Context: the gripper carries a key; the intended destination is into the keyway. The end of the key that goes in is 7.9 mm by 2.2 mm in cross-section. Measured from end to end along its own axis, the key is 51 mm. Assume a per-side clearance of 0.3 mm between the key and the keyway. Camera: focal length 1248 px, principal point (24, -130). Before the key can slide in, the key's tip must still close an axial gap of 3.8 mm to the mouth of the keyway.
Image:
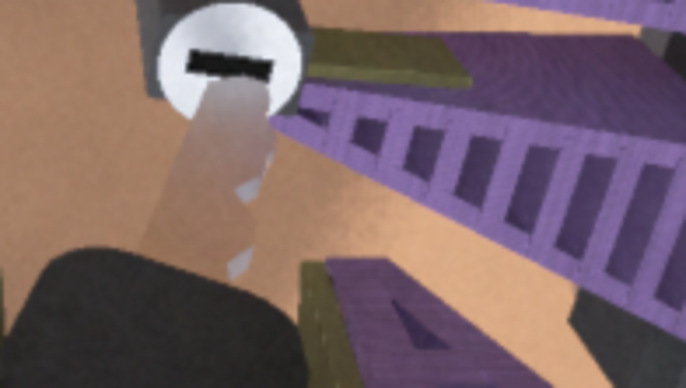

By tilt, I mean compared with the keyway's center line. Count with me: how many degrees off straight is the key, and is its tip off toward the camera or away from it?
8 degrees, away from the camera.

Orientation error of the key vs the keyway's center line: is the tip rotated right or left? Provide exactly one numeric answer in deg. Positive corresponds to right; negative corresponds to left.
15

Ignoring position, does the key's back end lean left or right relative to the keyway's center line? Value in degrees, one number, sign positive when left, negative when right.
15

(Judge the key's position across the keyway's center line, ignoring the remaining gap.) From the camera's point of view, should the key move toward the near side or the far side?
Toward the near side.

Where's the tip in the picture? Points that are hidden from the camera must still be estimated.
(252, 89)

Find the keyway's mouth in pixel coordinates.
(229, 66)

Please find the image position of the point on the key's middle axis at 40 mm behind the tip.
(161, 353)

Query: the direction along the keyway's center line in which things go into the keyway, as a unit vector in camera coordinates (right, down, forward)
[0.03, -0.35, 0.94]

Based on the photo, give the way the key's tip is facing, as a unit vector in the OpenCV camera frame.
[0.31, -0.28, 0.91]

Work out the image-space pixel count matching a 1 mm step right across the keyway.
10.3

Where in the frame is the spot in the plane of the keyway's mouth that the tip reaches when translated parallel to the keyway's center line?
(246, 69)
